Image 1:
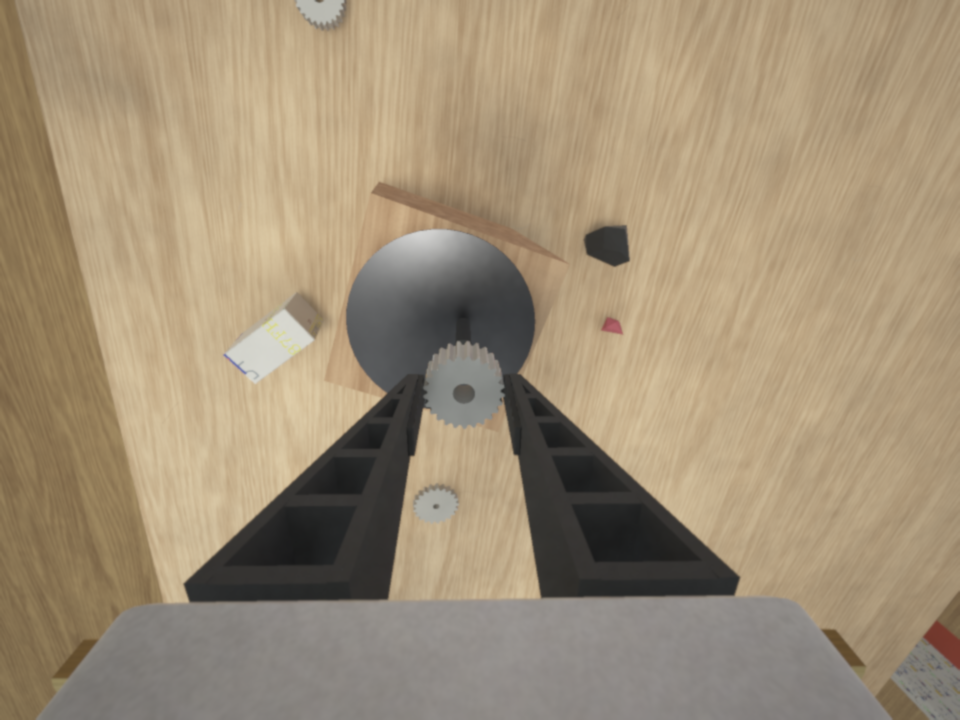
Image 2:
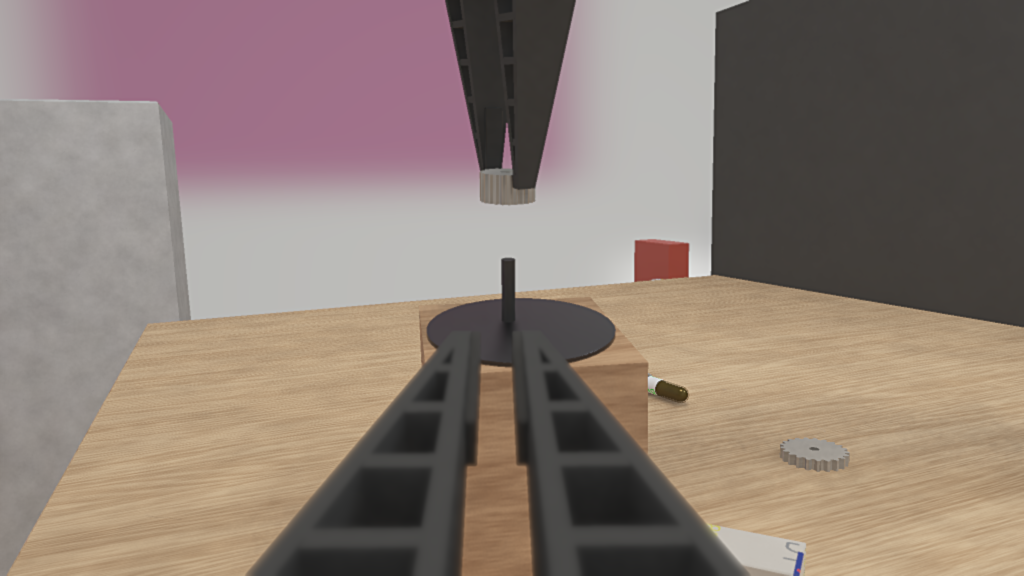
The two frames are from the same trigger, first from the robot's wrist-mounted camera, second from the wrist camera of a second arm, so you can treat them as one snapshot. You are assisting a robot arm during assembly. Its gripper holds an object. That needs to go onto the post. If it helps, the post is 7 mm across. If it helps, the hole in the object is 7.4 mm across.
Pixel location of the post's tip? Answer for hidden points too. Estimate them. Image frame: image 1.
(463, 347)
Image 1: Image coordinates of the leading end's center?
(463, 376)
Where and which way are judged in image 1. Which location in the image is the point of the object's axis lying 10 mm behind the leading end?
(463, 388)
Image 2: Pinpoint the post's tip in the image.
(508, 259)
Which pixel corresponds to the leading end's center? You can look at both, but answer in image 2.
(507, 200)
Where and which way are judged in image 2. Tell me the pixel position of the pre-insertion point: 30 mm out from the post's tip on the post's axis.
(508, 198)
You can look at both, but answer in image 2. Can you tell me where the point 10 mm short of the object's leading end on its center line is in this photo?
(507, 179)
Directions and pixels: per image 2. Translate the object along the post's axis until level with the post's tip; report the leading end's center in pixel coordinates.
(507, 259)
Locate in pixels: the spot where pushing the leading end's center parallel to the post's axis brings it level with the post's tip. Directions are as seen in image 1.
(463, 347)
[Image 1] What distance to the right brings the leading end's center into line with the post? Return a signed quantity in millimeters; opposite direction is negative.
-0.2
